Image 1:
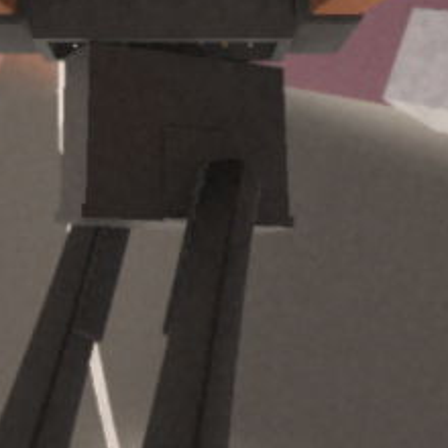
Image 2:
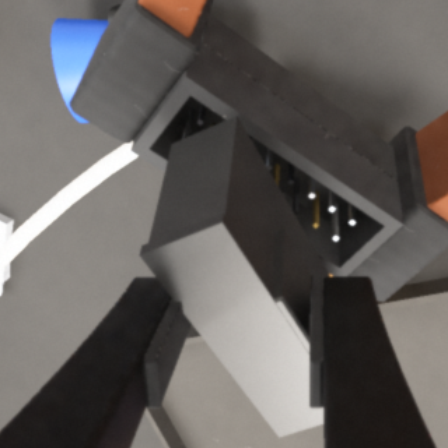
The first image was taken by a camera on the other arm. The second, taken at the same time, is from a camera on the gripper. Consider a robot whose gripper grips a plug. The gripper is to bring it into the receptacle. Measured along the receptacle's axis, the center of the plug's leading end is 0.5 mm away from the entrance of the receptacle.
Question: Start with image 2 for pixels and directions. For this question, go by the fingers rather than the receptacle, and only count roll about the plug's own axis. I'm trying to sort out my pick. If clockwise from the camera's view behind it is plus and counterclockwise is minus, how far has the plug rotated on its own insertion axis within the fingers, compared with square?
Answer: -24°
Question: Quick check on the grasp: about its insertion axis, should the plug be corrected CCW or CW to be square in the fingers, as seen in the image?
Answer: CW
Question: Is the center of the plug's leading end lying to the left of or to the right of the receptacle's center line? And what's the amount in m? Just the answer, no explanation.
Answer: 0.0011 m left
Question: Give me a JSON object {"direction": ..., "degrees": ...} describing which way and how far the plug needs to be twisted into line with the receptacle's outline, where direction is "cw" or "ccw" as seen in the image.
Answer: {"direction": "ccw", "degrees": 27}
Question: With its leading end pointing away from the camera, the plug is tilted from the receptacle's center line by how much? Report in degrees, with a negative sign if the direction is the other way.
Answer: +1
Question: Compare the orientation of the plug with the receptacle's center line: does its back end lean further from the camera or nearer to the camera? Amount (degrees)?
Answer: 1° nearer
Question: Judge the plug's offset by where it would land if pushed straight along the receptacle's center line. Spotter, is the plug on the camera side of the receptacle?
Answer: No
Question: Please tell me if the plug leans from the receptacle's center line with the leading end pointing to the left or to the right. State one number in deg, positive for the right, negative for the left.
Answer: -1
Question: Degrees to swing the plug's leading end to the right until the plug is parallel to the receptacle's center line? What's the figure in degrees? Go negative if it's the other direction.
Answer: +1
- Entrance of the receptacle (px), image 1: (162, 50)
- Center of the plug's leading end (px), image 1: (176, 61)
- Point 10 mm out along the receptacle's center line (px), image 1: (162, 110)
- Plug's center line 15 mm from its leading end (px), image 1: (176, 148)
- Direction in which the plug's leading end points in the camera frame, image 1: [0.00, -0.96, 0.29]
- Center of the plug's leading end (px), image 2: (261, 221)
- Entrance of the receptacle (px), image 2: (271, 189)
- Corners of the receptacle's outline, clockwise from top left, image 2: (190, 95), (385, 226), (339, 268), (148, 149)
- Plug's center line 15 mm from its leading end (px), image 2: (257, 281)
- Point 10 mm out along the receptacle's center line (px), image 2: (268, 228)
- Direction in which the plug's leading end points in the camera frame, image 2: [-0.02, -0.65, 0.76]
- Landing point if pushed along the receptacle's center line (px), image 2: (261, 219)
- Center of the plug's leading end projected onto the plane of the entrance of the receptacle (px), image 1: (176, 58)
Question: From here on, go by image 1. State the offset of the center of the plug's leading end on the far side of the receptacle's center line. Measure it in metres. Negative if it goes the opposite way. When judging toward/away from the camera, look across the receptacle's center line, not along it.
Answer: +0.0057
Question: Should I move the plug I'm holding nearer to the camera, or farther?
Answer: I should move it nearer.
